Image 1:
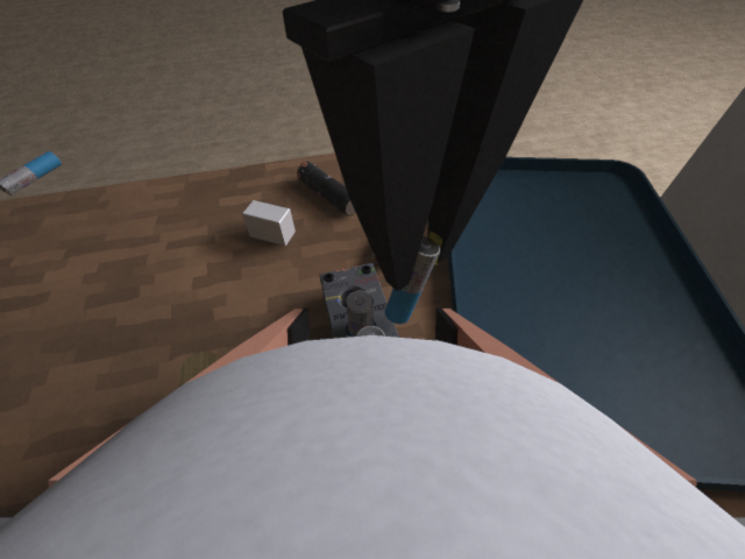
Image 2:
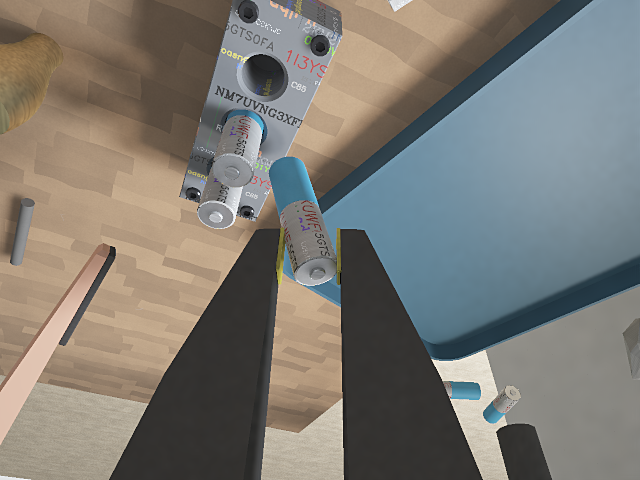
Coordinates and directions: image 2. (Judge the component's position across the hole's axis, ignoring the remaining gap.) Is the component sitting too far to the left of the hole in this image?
No
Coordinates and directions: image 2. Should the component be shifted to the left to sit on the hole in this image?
Yes
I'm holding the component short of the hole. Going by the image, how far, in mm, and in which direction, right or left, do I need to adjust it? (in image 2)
15 mm, left
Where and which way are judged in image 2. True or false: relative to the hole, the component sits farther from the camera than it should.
True
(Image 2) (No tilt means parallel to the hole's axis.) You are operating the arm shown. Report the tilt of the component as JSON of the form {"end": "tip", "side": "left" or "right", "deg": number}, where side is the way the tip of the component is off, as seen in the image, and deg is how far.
{"end": "tip", "side": "left", "deg": 15}
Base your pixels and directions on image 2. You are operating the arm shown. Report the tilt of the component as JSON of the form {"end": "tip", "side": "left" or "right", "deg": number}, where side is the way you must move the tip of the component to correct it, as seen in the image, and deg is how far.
{"end": "tip", "side": "right", "deg": 15}
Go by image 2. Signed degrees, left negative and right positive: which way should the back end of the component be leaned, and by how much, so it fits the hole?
-15°
